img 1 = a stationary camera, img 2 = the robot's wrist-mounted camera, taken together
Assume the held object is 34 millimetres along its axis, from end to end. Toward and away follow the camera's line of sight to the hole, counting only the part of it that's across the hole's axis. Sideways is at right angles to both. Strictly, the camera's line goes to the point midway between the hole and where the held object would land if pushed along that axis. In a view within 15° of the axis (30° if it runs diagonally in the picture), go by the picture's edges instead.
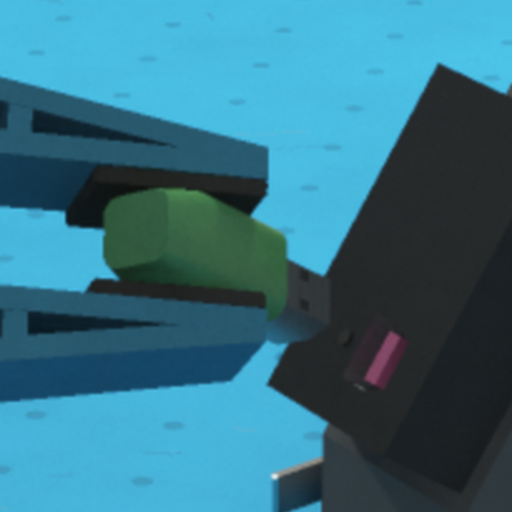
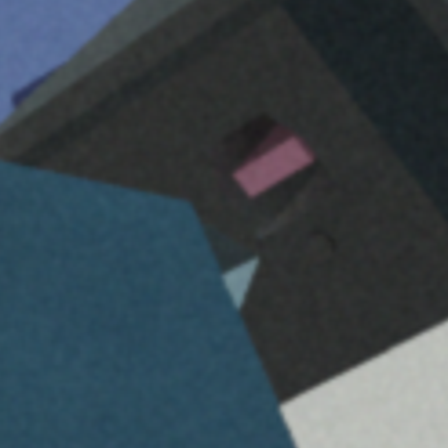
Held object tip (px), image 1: (304, 307)
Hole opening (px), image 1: (377, 355)
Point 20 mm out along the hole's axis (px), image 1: (258, 295)
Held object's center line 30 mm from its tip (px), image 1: (158, 239)
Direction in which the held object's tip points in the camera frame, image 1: [0.61, 0.15, 0.78]
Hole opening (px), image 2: (267, 172)
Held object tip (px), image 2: (202, 275)
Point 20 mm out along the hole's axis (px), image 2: (146, 310)
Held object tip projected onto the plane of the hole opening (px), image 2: (270, 196)
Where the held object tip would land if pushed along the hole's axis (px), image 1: (374, 343)

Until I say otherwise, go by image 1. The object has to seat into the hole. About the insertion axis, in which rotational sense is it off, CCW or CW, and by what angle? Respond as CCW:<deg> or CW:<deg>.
CCW:33

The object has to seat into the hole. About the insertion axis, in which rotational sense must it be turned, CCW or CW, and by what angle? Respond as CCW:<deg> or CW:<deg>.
CW:33

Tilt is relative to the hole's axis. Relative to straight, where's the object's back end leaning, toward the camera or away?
It's leaning toward the camera.

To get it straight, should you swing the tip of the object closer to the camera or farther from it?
closer

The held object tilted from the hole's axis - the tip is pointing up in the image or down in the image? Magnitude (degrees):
Up, 1 degree

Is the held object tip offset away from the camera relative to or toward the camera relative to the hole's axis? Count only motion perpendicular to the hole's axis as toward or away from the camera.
Away

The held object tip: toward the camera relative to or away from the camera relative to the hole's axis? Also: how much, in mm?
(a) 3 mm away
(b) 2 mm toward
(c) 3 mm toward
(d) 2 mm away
d

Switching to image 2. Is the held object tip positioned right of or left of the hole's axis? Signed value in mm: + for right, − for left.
1

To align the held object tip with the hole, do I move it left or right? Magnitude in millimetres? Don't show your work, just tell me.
Left, 1 mm
